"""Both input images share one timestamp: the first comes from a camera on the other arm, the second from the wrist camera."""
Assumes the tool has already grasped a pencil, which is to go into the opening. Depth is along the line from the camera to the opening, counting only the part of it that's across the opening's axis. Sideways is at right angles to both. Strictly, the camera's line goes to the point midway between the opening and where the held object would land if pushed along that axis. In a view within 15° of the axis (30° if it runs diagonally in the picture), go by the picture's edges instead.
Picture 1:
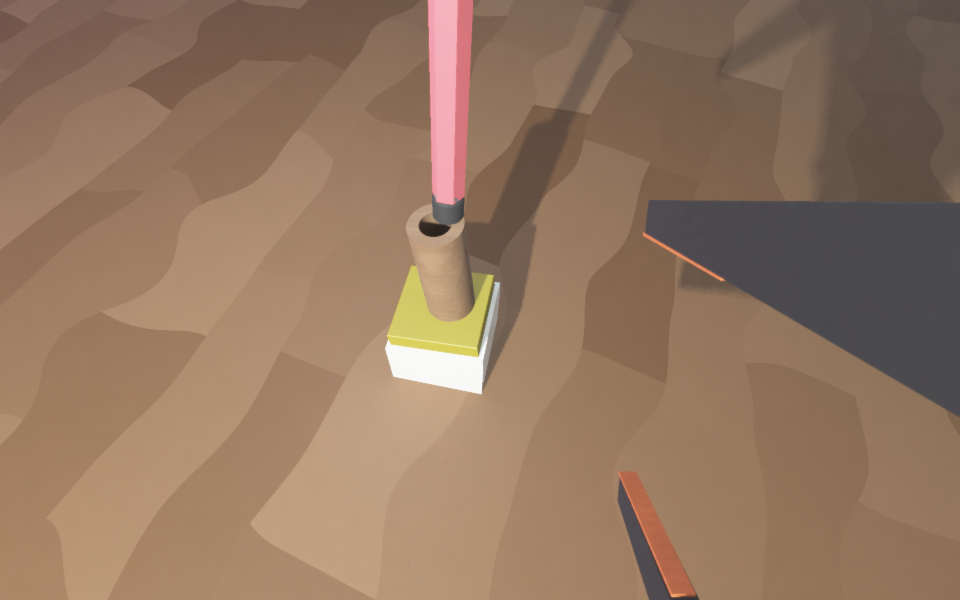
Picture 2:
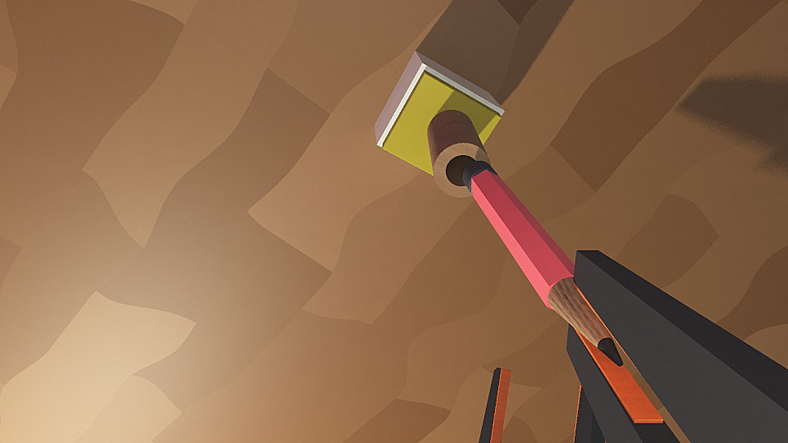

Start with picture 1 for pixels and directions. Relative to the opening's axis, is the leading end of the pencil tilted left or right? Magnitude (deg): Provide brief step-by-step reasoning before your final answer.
Leading end at (448, 216)
50 mm back along its center line: (449, 69)
If it were straight, that would be at (423, 74)
The difference has a component of 26.8 px right
At about 4.04 px/mm, that's 26.8 / 4.04 = 6.6 mm
Its rear end leans asin(6.6 / 50) = 8° that way, so its leading end points left
So: left, 8°
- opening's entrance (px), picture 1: (435, 224)
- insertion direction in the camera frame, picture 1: [0.08, 0.57, 0.82]
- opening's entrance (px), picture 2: (462, 170)
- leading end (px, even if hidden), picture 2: (477, 174)
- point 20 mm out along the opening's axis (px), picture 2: (469, 193)
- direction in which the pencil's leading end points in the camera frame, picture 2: [-0.14, -0.43, 0.89]
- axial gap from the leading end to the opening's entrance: 2.4 mm
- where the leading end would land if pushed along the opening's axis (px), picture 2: (476, 171)
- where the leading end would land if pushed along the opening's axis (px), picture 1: (449, 221)
